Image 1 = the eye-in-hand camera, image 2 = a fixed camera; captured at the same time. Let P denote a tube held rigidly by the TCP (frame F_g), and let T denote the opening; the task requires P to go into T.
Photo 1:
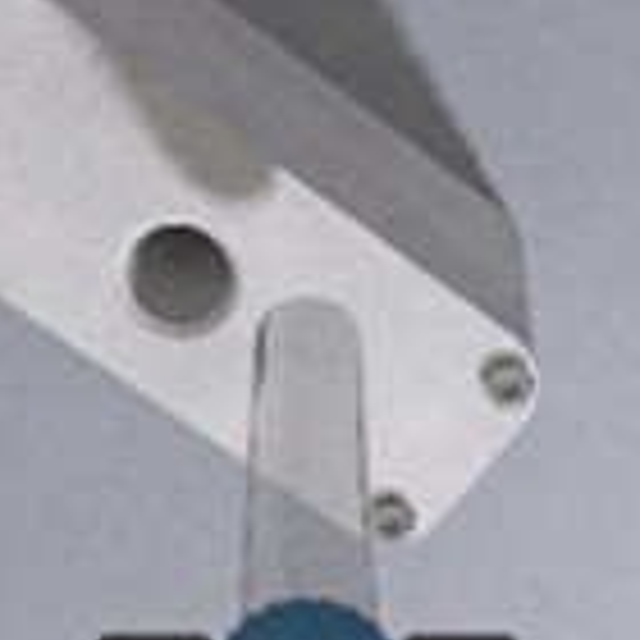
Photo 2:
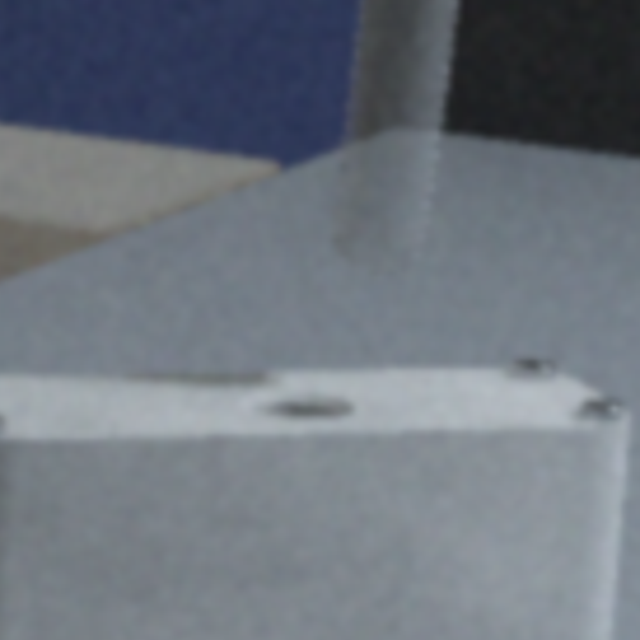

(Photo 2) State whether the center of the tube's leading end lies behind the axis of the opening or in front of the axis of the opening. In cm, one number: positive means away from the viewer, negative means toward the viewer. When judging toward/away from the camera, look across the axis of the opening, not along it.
1.54
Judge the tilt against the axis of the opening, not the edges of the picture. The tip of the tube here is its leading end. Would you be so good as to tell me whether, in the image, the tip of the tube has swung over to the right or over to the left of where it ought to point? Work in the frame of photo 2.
It has swung 4° over to the left.
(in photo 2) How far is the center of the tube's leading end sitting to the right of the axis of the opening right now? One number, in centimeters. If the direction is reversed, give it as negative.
0.99
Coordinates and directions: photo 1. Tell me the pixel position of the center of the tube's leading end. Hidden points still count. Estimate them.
(308, 328)
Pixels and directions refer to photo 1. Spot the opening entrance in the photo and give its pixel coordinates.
(178, 279)
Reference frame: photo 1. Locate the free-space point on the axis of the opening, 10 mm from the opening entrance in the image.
(169, 306)
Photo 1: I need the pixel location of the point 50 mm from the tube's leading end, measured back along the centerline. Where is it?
(307, 530)
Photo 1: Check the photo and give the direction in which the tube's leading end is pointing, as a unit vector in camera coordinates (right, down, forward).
[0.00, -0.55, 0.84]
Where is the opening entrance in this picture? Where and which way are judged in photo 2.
(297, 404)
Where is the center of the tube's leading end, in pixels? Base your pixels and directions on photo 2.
(372, 275)
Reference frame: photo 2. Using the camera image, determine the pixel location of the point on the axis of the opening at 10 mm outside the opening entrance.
(301, 338)
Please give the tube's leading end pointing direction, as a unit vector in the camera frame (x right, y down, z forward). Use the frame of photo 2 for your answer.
[-0.14, 0.94, 0.32]
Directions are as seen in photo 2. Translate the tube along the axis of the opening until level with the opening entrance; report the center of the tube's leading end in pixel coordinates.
(365, 385)
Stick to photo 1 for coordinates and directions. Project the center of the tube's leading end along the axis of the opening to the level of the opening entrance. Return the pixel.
(315, 280)
